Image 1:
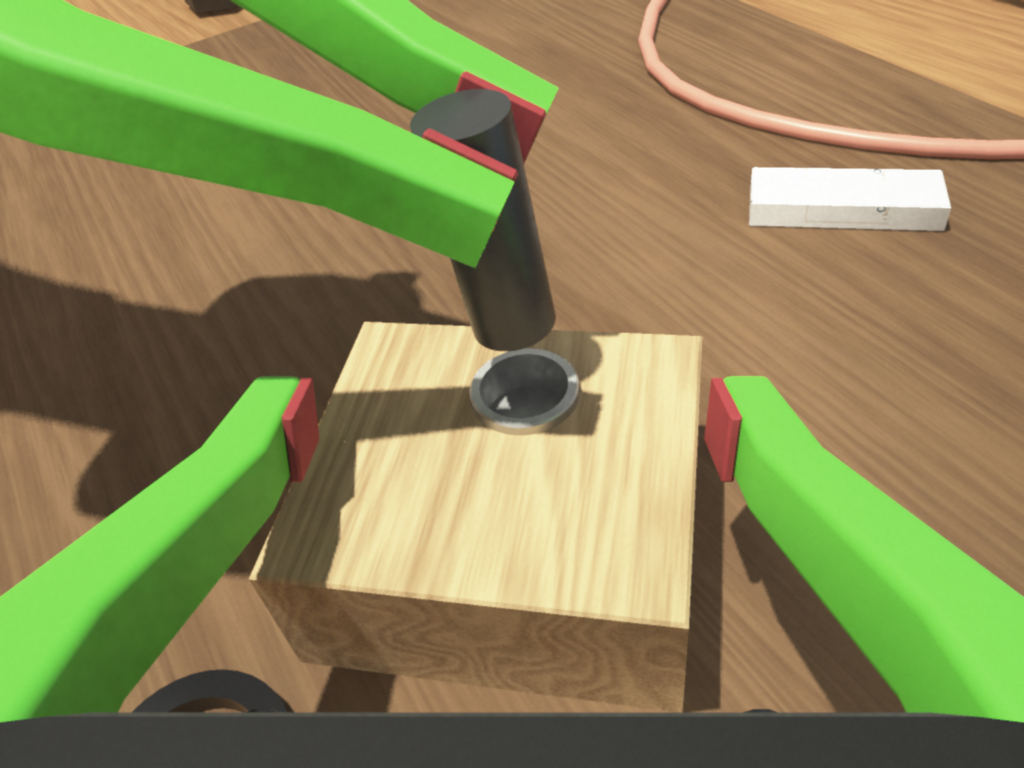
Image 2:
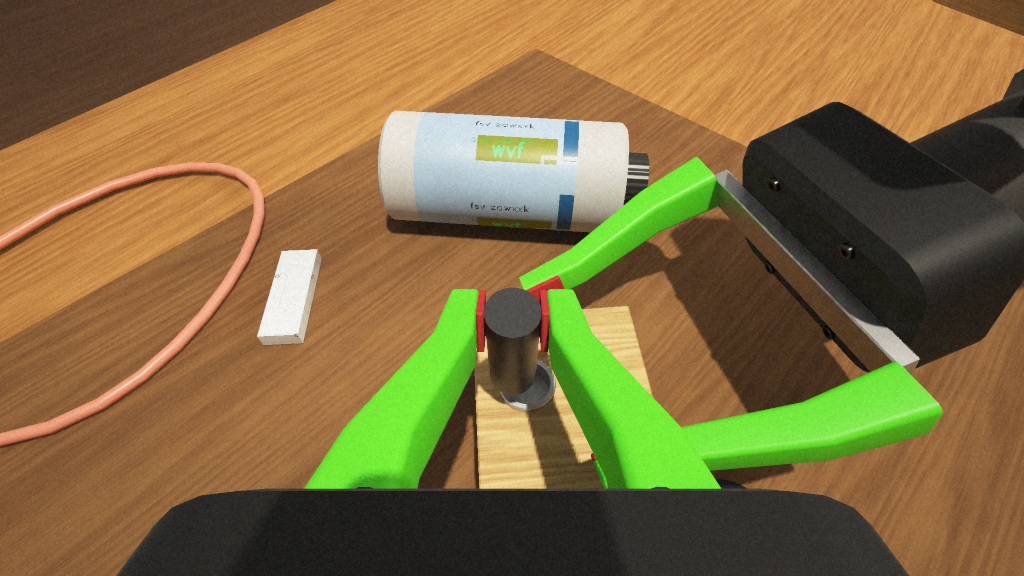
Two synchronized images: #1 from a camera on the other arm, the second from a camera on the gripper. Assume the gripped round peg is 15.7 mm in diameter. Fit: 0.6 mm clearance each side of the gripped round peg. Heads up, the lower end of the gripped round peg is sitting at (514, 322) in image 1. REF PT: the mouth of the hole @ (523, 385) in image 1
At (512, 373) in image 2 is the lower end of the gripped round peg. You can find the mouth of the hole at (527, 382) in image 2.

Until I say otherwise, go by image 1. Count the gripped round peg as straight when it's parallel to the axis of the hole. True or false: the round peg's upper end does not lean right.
true

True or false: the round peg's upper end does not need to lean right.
false

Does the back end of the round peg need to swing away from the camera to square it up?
No

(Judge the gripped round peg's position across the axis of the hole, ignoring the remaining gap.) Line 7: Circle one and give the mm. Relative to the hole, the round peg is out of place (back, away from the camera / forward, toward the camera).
Back, away from the camera, 5.6 mm

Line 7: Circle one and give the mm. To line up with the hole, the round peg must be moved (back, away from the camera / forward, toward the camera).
Forward, toward the camera, 5.6 mm
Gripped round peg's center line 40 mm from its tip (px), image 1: (463, 126)
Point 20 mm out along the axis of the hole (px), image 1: (511, 304)
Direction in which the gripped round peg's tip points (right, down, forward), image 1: [0.20, 0.70, 0.68]
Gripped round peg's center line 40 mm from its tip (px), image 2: (512, 315)
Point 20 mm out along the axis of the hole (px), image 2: (528, 354)
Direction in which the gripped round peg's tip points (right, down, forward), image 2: [0.00, 0.53, 0.85]
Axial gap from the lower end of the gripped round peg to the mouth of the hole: 11.0 mm
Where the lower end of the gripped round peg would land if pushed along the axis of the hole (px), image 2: (512, 387)
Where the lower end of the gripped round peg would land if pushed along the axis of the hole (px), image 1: (520, 364)
